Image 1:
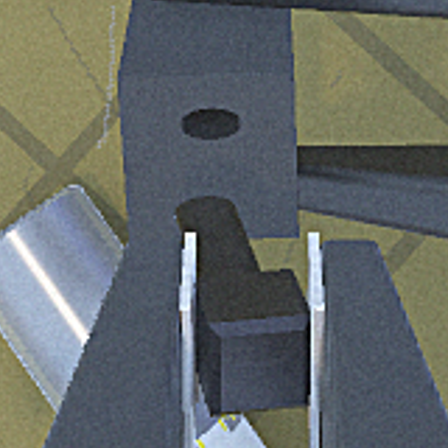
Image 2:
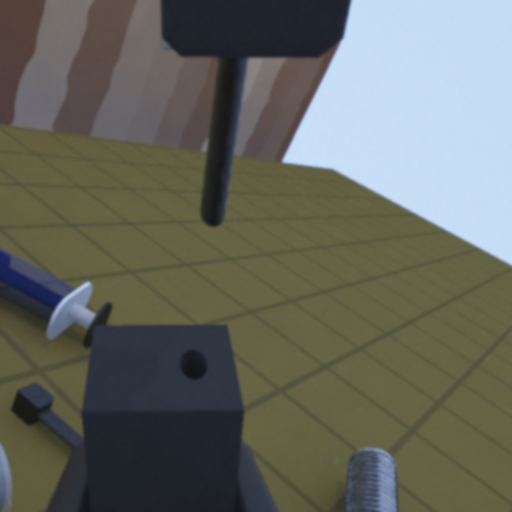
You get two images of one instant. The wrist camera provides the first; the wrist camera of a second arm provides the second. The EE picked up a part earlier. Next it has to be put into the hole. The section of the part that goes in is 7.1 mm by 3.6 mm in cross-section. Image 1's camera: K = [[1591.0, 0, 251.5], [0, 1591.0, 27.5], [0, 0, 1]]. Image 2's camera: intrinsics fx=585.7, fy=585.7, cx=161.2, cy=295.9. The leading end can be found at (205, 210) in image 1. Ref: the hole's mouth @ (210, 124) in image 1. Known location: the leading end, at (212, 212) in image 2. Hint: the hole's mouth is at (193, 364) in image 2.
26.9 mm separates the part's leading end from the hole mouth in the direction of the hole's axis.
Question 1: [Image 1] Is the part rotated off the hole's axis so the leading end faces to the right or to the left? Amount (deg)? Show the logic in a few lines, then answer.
Leading end at (205, 210)
30 mm back along its center line: (251, 340)
If it were straight, that would be at (196, 359)
The difference has a component of 53.9 px to the right
At about 10.33 px/mm, that's 53.9 / 10.33 = 5.2 mm
Its rear end leans asin(5.2 / 30) = 10° that way, so its leading end points to the left
So: 10° left
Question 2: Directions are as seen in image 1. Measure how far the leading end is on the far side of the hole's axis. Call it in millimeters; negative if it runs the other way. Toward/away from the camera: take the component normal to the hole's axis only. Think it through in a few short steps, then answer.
Image 1: leading end at (205, 210), hole at (210, 124)
Image 2: leading end at (212, 212), hole at (193, 364)
Let g be the gap along the axis, d the offset away from image 1's camera, and s the offset to the right in image 1
s ≈ -0.1 mm
In image 1 it looks 9.9 mm out along the axis: 0.43 g + 0.9 d = 9.9
In image 2 it looks 21.3 mm out along the axis: 0.79 g + 0.01 d - 0.61 s = 21.3
Solving: g = 26.9 mm, d = -1.9 mm
So: -1.9
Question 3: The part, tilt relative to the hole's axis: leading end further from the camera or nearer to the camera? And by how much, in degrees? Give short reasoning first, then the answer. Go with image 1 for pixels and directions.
Leading end at (205, 210)
30 mm back along its center line: (251, 340)
If it were straight, that would be at (196, 359)
The difference has a component of 18.3 px nearer to the camera
At about 8.8 px/mm, that's 18.3 / 8.8 = 2.1 mm
Its rear end leans asin(2.1 / 30) = 4° that way, so its leading end points further from the camera
So: 4° further
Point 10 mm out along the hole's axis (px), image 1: (208, 158)
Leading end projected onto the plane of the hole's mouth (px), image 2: (204, 364)
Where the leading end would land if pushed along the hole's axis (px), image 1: (210, 111)
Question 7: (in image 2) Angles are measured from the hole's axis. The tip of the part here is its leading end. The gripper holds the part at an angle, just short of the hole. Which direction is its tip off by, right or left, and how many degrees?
Left, 4 degrees
